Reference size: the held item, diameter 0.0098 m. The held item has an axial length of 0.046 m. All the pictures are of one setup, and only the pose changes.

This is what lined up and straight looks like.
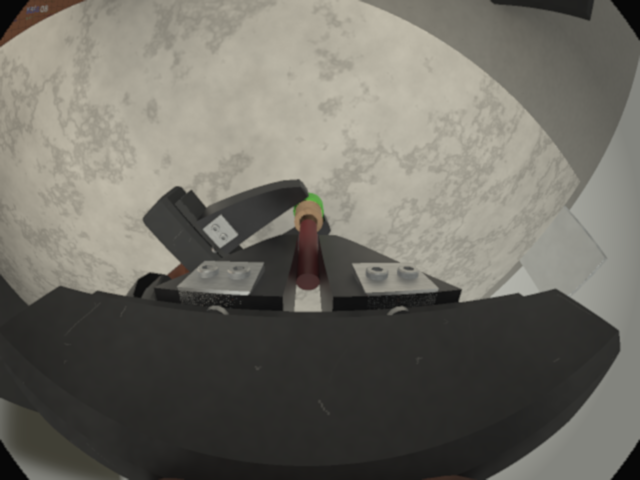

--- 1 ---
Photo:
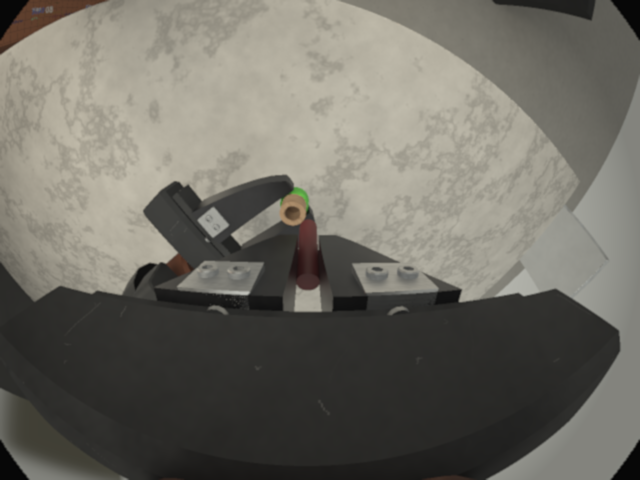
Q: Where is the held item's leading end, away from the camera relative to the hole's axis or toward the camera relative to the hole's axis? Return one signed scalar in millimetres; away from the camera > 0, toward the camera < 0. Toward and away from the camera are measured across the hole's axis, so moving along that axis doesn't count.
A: -1.8
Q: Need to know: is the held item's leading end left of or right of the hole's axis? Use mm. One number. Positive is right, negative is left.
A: 10.4
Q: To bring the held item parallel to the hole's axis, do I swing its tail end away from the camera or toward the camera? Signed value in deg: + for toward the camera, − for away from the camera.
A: 0
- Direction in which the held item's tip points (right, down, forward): [-0.04, -0.55, 0.84]
